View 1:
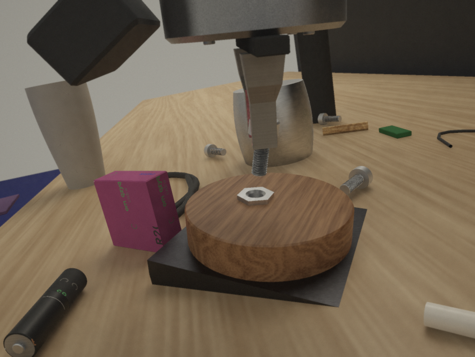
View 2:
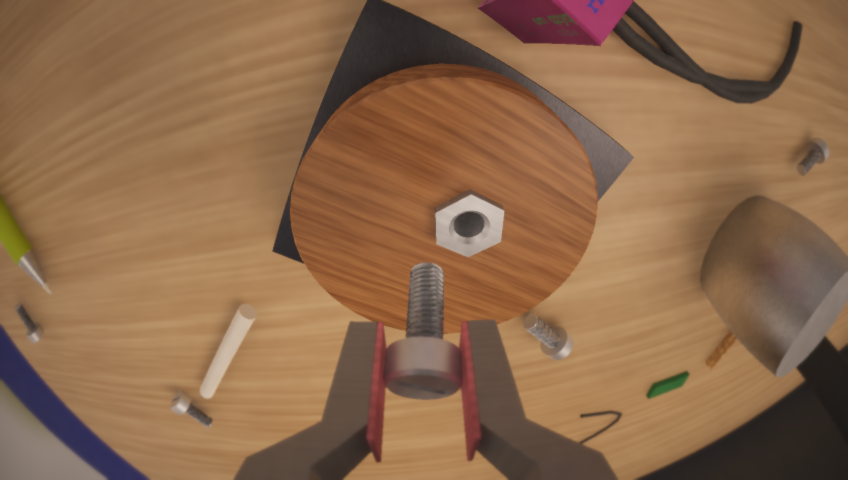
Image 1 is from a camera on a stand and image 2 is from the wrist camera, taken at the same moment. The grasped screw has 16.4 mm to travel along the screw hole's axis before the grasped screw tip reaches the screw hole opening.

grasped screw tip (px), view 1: (258, 173)
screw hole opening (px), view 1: (255, 193)
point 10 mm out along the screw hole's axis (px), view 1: (255, 177)
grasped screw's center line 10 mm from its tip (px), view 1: (260, 155)
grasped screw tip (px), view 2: (427, 272)
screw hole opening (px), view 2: (469, 227)
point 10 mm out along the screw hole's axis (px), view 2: (474, 251)
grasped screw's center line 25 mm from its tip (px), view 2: (423, 370)
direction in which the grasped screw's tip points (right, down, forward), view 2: [0.04, -0.71, 0.70]
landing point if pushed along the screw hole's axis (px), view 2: (426, 230)
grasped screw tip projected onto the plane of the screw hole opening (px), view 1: (259, 202)
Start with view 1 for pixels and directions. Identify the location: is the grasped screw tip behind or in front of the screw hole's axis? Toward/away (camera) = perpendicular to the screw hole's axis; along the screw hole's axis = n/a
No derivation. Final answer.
in front
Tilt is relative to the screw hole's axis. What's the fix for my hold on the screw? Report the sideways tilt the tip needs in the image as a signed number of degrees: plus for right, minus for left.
7°
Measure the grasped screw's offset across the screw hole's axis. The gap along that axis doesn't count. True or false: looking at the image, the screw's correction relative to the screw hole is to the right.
False
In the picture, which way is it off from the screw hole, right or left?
right
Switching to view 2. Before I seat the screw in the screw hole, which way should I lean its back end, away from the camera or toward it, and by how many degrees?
Toward the camera, by 6 degrees.
